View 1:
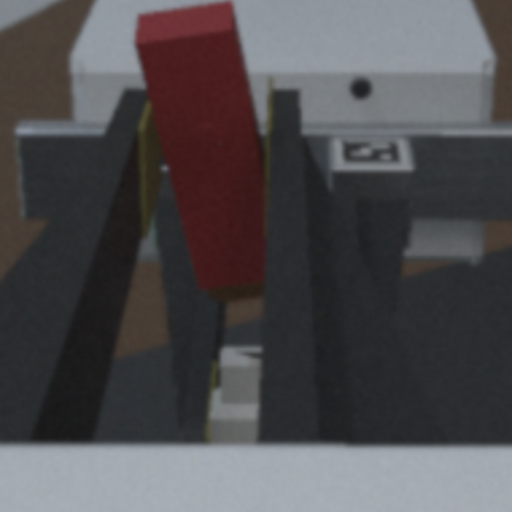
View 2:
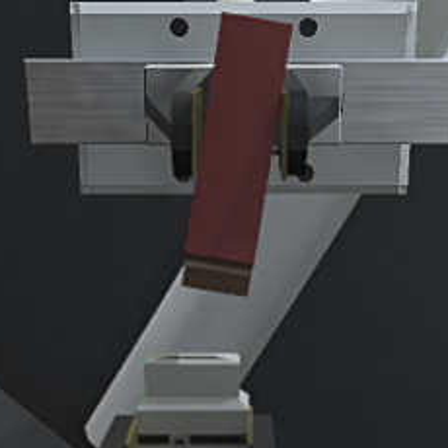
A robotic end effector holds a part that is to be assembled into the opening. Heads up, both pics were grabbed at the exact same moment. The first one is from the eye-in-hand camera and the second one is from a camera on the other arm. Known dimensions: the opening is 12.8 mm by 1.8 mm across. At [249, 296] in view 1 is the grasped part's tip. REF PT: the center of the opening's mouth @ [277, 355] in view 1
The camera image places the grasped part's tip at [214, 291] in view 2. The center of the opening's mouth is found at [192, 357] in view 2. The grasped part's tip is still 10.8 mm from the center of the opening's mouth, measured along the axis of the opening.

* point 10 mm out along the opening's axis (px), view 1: [277, 292]
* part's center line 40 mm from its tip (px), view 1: [191, 55]
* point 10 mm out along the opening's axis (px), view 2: [191, 300]
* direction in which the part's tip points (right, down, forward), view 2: [-0.16, 0.98, 0.09]
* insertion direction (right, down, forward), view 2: [0.00, 0.93, 0.37]
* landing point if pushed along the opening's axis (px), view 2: [215, 352]
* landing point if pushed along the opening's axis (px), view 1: [250, 365]
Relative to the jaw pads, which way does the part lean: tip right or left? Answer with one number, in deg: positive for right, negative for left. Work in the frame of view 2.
-9.3
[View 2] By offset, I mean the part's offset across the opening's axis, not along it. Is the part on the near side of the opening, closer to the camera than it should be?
No
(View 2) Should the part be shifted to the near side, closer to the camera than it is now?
Yes
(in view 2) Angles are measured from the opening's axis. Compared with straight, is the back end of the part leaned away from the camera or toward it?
Away from the camera
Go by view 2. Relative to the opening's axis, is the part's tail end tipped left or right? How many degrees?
right, 10.1°
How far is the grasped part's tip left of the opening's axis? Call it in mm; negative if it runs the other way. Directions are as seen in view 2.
-4.0
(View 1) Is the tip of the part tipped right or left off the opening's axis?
right
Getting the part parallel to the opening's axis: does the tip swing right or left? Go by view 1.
left
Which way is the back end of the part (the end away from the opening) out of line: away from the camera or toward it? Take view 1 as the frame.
Toward it
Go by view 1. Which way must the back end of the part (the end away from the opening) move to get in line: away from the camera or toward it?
Away from the camera
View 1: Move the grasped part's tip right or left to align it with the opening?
right
